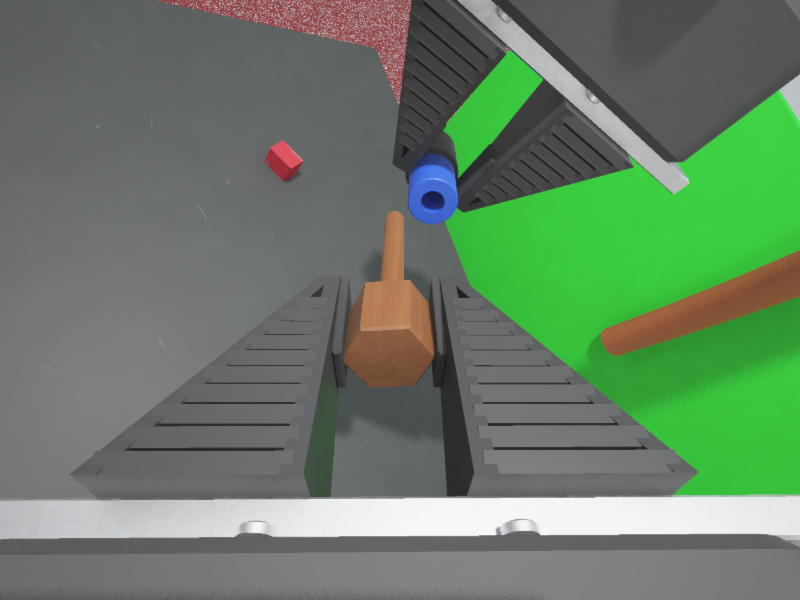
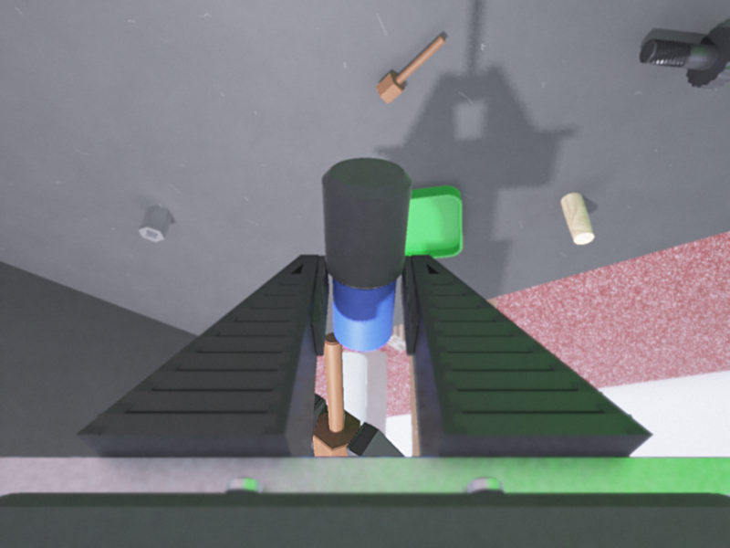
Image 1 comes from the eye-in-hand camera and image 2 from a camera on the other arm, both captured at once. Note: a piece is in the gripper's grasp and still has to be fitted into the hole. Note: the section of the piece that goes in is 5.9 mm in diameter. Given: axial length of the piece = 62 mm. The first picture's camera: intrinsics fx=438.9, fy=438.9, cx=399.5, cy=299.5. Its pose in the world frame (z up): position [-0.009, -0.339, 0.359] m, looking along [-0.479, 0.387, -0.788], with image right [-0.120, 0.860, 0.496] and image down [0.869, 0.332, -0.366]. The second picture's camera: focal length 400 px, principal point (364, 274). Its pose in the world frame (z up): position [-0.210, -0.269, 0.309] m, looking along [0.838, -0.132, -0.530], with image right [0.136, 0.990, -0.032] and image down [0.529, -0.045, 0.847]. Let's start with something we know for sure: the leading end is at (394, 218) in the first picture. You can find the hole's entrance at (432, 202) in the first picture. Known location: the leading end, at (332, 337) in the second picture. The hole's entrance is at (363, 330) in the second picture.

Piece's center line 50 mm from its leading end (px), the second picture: (337, 434)
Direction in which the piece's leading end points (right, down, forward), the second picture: [0.01, -0.83, -0.56]
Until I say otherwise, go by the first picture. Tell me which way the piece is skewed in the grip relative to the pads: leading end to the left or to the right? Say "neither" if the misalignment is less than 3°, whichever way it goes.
neither
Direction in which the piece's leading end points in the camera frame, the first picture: [0.01, -0.60, 0.80]
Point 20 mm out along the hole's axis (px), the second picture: (362, 376)
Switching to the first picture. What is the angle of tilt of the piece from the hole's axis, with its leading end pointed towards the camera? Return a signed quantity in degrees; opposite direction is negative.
-2
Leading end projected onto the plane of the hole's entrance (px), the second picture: (331, 312)
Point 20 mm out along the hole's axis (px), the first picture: (433, 233)
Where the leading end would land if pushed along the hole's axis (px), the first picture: (396, 203)
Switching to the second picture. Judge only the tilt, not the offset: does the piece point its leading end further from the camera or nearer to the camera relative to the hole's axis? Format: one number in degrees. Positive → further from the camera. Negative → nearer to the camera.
3
